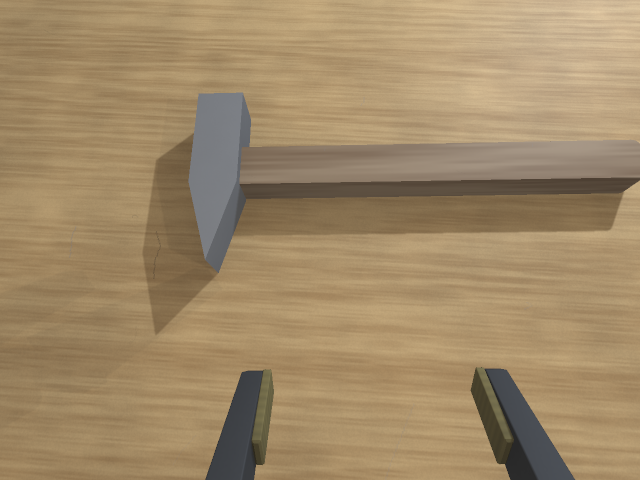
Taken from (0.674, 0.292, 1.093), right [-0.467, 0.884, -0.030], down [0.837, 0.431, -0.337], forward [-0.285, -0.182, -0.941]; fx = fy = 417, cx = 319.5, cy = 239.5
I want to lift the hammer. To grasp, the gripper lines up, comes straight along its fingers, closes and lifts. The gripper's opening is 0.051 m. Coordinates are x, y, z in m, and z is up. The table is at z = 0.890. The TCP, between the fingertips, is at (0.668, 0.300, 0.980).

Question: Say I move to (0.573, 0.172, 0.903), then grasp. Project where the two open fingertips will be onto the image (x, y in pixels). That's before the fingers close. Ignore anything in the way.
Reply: (177, 110) and (269, 107)

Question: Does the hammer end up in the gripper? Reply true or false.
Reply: true

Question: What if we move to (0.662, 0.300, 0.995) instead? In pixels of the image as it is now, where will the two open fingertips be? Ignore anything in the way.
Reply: (276, 354) and (502, 352)

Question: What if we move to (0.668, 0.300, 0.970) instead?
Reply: (277, 380) and (460, 379)

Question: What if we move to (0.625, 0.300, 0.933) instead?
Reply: (343, 281) and (473, 279)

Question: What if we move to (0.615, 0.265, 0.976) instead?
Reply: (262, 173) and (423, 169)

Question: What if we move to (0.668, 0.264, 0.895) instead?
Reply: (230, 345) and (339, 343)

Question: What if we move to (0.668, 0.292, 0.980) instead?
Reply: (246, 364) and (442, 362)

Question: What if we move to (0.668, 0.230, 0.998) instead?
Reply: (19, 239) and (223, 235)

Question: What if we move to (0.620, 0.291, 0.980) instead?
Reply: (327, 214) and (502, 211)
